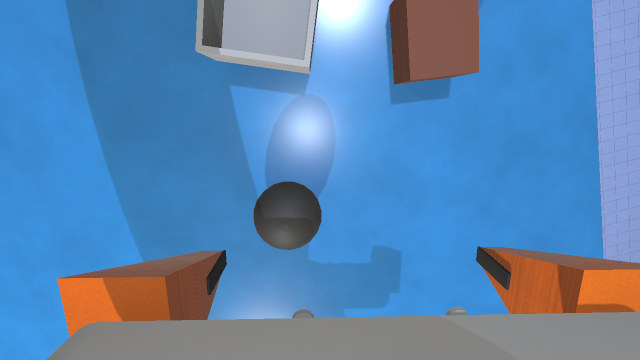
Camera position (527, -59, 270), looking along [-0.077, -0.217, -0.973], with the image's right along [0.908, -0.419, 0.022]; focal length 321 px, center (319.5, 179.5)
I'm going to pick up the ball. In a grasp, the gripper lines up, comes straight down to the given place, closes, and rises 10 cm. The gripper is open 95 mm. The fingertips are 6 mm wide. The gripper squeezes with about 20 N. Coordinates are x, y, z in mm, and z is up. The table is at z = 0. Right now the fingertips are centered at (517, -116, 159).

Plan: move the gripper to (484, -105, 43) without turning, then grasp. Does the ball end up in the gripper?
No

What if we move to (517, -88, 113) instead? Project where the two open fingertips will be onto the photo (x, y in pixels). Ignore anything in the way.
(221, 167) and (412, 165)

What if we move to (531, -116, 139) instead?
(267, 223) and (485, 220)

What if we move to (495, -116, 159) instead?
(174, 280) and (422, 276)

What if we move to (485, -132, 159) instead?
(174, 322) and (413, 318)
